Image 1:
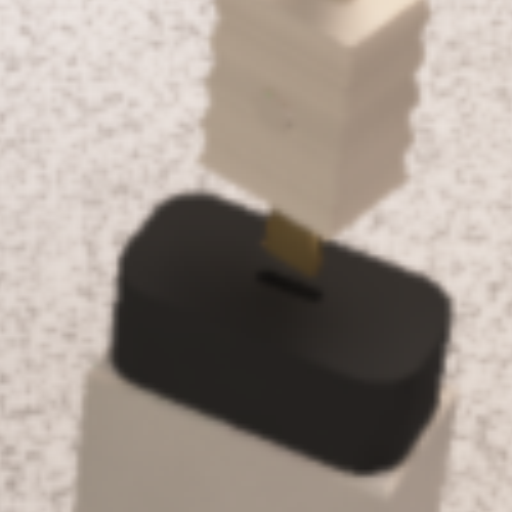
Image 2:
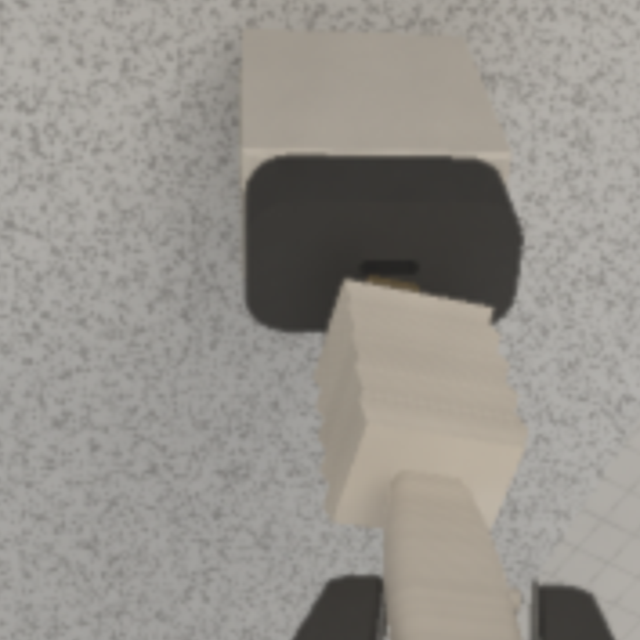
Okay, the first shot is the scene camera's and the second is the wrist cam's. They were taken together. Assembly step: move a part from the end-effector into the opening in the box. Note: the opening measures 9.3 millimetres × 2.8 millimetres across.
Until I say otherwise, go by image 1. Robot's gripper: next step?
Twist the part 13° anticlockwise, as seen from its tail end. Then guide it straight in.
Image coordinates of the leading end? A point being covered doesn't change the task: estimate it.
(292, 259)
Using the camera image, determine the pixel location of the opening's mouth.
(289, 285)
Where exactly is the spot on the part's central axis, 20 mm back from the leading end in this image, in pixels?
(306, 141)
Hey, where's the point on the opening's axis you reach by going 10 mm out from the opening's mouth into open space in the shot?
(296, 226)
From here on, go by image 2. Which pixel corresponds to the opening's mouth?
(389, 268)
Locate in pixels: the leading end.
(392, 285)
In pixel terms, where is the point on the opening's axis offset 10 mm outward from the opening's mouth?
(395, 302)
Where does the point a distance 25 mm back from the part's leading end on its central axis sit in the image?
(410, 384)
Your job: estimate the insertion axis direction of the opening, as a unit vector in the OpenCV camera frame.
[-0.17, -0.46, 0.87]
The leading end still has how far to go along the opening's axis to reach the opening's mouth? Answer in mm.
4.7 mm
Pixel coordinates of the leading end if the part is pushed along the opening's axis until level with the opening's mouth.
(389, 269)
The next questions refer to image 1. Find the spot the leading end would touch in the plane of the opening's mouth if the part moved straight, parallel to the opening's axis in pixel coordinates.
(288, 287)
